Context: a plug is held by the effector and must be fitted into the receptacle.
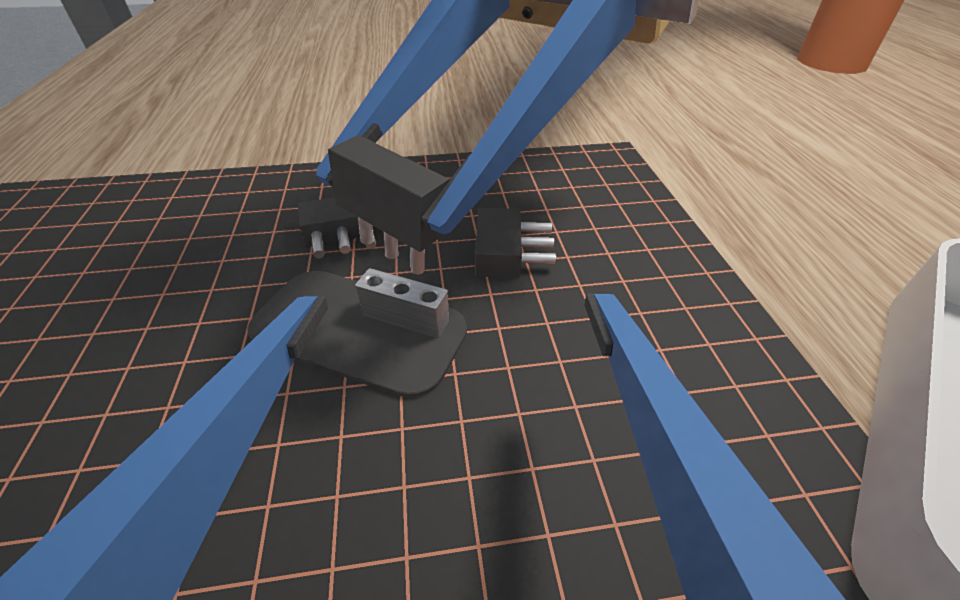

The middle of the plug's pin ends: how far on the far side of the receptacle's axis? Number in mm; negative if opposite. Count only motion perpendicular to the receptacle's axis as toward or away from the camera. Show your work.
Leading end at (391, 254), receptacle at (401, 287)
Gap along the axis ≈ 18.3 mm
Pushed straight in, it lands at (397, 291)
Its miss has a component of 3.3 px to the near side
Scale that way ≈ 1.75 px/mm
Offset = 3.3 / 1.75 = 1.9 mm
So: -1.9

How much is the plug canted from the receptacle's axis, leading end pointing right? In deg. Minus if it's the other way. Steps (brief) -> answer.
Leading end at (391, 254)
30 mm back along its center line: (388, 182)
If it were straight, that would be at (379, 179)
The difference has a component of 8.1 px right
At about 3.25 px/mm, that's 8.1 / 3.25 = 2.5 mm
Its rear end leans asin(2.5 / 30) = 5° that way, so its leading end points left
So: -5

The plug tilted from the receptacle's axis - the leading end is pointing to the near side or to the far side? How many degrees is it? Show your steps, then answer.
If it were straight, the plug would be seen about 52° from end-on
It's seen about 48° from end-on
Its rear end leans 52 - 48 = 4° to the near side, so its leading end points to the far side
So: Far side, 4 degrees

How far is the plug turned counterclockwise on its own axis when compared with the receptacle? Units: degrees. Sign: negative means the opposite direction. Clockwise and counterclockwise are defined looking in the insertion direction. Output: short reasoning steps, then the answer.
Across its leading end, its midline runs from (362, 237) to (422, 272)
Matched to the receptacle, that would run from (356, 242) to (427, 267)
So it's rolled about 13° clockwise
So: -13

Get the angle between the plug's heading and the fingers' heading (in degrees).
67 degrees

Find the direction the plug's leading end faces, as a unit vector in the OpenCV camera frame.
[-0.10, 0.68, 0.72]

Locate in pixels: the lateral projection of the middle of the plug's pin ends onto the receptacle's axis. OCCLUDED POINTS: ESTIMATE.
(395, 250)
